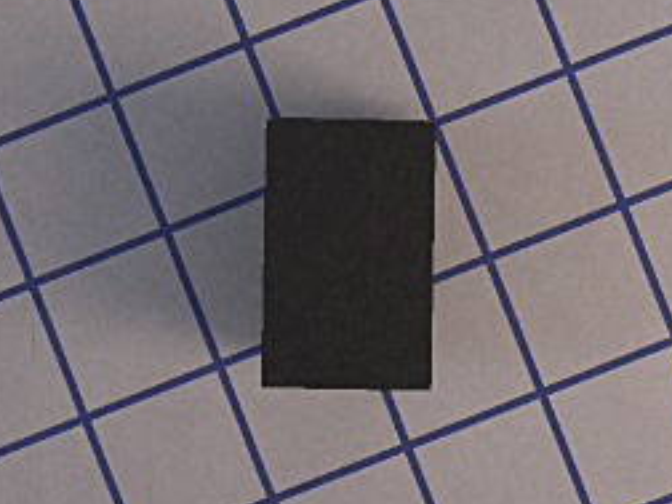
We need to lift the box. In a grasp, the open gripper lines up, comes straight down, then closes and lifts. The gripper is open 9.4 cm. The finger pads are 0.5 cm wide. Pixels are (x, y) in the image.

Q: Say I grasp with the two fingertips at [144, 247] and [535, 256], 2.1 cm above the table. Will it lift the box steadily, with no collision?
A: Yes
